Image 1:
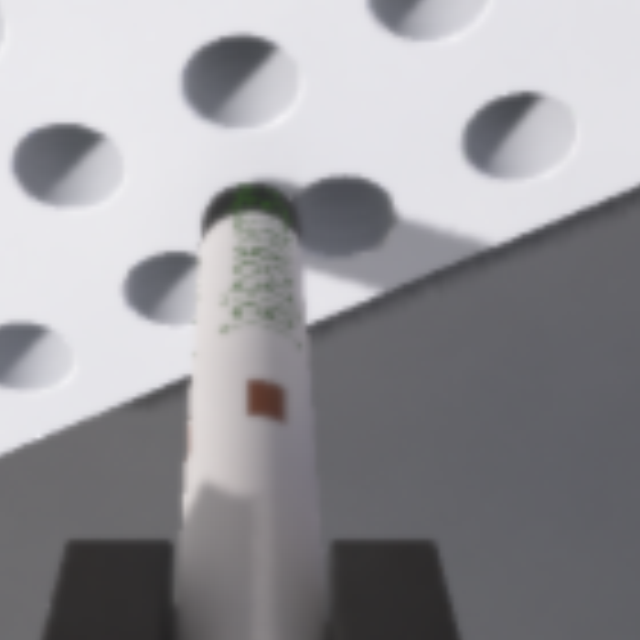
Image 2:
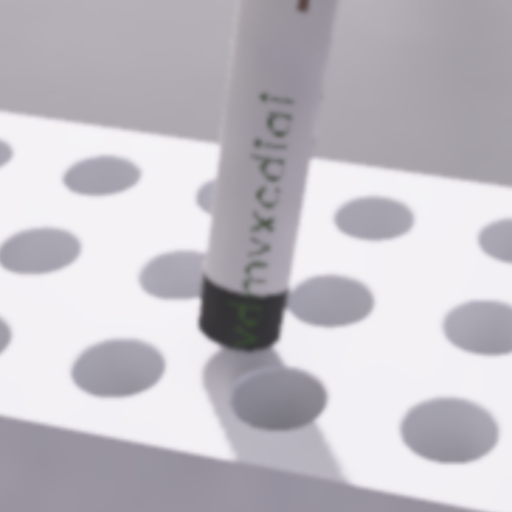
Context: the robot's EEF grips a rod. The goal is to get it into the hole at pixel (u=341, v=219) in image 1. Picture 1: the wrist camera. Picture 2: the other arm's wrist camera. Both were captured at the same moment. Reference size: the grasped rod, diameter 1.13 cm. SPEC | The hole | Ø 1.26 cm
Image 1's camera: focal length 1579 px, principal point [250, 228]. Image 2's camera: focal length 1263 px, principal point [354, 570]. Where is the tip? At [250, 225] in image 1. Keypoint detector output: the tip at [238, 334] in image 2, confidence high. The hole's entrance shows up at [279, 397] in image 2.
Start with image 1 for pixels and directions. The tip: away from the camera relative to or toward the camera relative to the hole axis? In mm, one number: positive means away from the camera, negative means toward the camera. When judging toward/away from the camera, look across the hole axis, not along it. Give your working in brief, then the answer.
Image 1: tip at [250, 225], hole at [341, 219]
Image 2: tip at [238, 334], hole at [279, 397]
Let g be the gap along the axis, d the offset away from image 1's camera, and s the offset to the right in image 1
s ≈ -10.4 mm
In image 1 it looks -0.2 mm out along the axis: 0.67 g + 0.74 d + 0.03 s = -0.2
In image 2 it looks 8.6 mm out along the axis: 0.78 g - 0.42 d - 0.47 s = 8.6
Solving: g = 3.3 mm, d = -2.8 mm
=> -2.8

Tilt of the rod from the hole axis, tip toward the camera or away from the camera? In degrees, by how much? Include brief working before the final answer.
If it were straight, the rod would be seen about 42° from end-on
It's seen about 26° from end-on
Its back end leans 42 - 26 = 16° toward the camera, so its tip points away from the camera
=> Away, 16°
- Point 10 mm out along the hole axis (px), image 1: [347, 278]
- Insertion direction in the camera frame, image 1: [-0.02, -0.67, 0.74]
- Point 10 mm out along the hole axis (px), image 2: [276, 334]
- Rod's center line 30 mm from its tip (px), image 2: [272, 105]
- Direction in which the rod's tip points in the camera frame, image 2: [-0.19, 0.80, 0.57]
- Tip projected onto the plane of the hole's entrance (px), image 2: [240, 353]
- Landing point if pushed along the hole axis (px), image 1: [250, 206]

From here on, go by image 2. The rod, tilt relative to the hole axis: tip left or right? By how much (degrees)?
Left, 12°
